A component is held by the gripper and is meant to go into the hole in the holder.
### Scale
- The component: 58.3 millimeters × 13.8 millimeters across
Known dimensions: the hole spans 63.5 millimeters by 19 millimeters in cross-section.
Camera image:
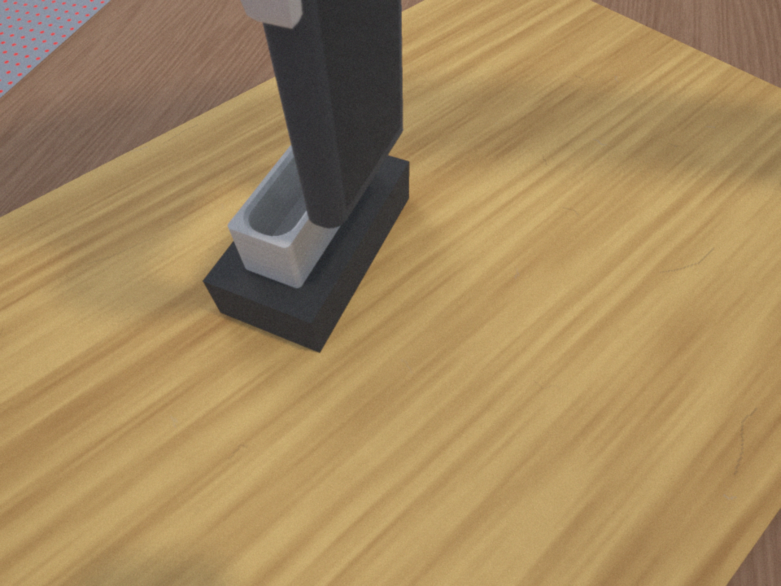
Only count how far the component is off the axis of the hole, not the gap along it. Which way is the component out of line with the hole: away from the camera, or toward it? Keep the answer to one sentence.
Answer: It is out of line toward the camera.
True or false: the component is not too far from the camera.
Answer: True
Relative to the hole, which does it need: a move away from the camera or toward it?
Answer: away
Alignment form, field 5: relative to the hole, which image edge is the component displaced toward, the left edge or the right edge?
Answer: Right edge
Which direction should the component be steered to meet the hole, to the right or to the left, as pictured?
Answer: It should be steered to the left.
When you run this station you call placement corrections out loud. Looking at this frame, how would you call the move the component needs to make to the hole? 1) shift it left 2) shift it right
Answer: 1
